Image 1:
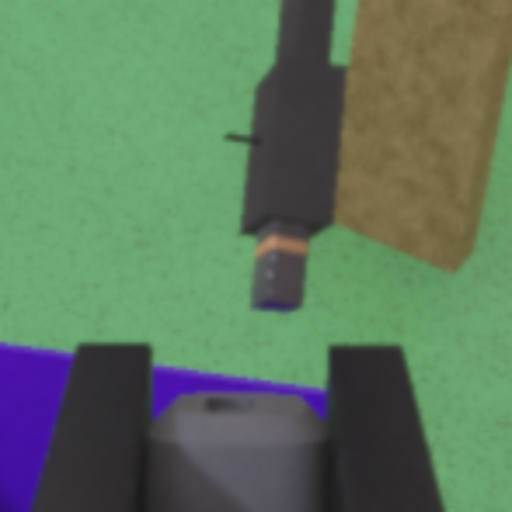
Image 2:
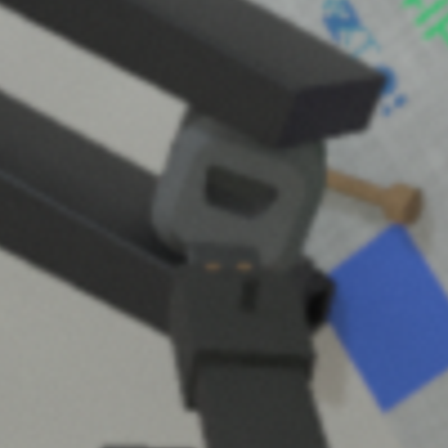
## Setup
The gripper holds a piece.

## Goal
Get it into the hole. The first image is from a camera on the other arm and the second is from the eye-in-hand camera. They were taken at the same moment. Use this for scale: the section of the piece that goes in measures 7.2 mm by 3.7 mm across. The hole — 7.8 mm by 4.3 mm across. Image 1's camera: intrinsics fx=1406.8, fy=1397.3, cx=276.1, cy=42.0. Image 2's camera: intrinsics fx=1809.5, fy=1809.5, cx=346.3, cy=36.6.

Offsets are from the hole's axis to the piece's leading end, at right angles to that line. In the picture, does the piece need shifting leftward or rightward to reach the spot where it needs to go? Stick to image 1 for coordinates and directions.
It needs shifting leftward.
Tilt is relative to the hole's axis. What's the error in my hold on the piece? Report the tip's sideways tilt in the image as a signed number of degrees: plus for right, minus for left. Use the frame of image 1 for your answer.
-6°
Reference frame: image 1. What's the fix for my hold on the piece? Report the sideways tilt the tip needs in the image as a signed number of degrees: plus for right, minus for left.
6°
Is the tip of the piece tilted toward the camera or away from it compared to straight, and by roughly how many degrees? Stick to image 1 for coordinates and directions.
Toward the camera, 13°
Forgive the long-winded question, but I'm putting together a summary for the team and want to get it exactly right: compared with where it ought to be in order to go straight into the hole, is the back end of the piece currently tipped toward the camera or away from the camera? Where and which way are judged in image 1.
Away
